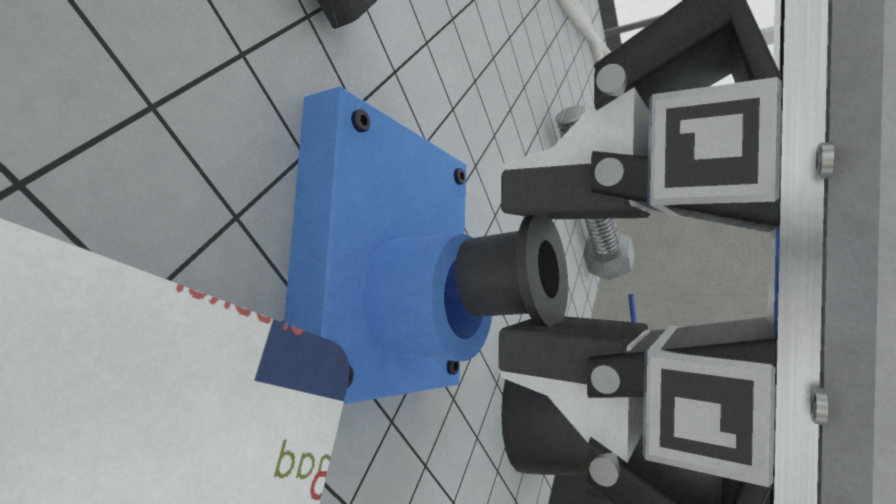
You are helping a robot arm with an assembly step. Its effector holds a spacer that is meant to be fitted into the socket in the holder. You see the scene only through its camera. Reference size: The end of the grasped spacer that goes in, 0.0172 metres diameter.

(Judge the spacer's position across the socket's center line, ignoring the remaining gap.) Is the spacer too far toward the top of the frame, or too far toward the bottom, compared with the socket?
Too far toward the top
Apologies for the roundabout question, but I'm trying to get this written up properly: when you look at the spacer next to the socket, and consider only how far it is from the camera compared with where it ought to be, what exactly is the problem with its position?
It's too far from the camera
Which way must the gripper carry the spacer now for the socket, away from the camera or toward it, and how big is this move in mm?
Toward the camera, 3 mm.
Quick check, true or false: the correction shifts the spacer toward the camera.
True
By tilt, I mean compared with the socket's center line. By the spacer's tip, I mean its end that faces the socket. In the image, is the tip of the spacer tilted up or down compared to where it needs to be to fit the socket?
down
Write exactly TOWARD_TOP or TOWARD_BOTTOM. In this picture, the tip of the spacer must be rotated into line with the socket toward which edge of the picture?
TOWARD_TOP
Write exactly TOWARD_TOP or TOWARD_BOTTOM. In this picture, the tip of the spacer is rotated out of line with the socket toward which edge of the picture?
TOWARD_BOTTOM
